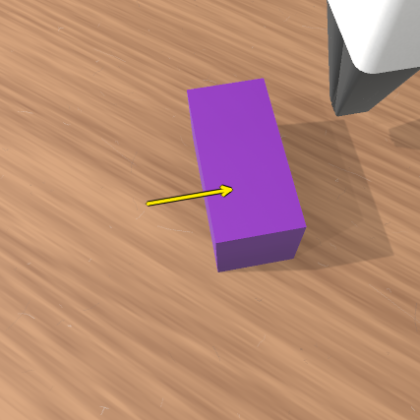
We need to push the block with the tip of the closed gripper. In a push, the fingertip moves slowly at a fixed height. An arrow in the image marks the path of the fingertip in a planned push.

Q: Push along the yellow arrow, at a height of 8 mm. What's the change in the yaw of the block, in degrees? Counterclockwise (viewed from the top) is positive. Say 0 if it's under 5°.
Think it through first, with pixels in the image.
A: The push goes from (148, 203) to (230, 189).
In the image, it goes mostly right.
The center of mass is at (240, 175). Projected to the push's height, it's at (240, 187).
The push's line passes through the center of mass.
Pushing right, through the center of mass, slides it with almost no turn.
Answer: 0
